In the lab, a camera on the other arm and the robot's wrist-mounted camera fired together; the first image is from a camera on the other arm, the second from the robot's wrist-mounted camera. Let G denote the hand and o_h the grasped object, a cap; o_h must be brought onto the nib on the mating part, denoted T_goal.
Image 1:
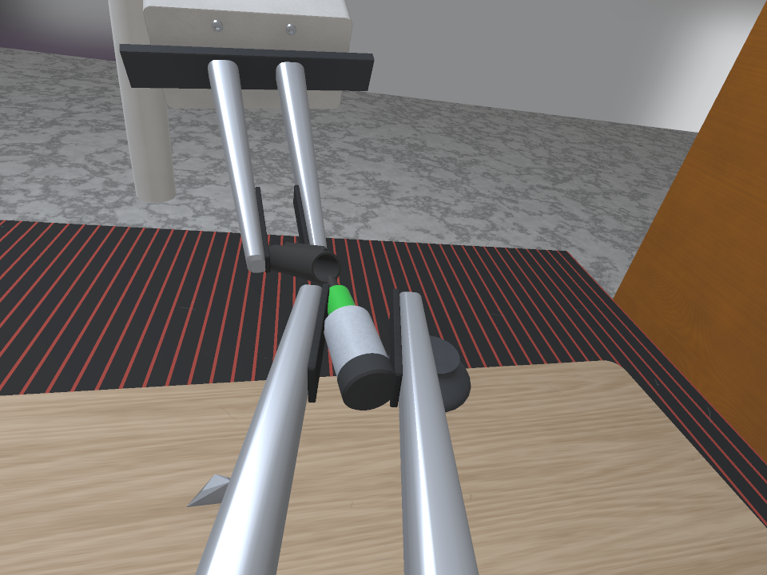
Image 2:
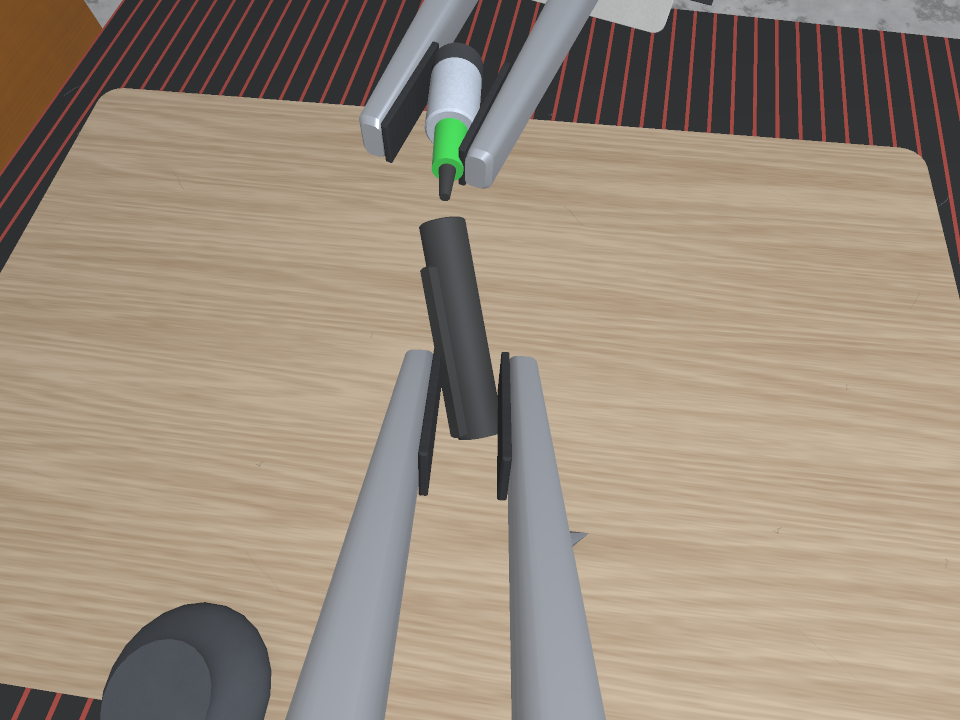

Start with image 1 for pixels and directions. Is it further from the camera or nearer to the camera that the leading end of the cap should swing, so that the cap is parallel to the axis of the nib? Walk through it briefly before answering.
Leading end at (326, 268)
50 mm back along its center line: (278, 258)
If it were straight, that would be at (302, 202)
The difference has a component of 36.5 px further from the camera
At about 2.03 px/mm, that's 36.5 / 2.03 = 18.0 mm
Its rear end leans asin(18.0 / 50) = 21° that way, so its leading end points nearer to the camera
Answer: Further
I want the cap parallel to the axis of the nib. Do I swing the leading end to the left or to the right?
Left
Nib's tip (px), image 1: (330, 278)
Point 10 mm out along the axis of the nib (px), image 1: (324, 262)
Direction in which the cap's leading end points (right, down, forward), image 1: [0.52, 0.12, -0.84]
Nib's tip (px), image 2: (444, 197)
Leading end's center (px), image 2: (442, 222)
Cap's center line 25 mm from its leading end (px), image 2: (460, 322)
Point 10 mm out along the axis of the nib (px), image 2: (441, 229)
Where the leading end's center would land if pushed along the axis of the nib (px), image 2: (444, 199)
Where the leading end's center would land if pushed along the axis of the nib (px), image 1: (330, 280)
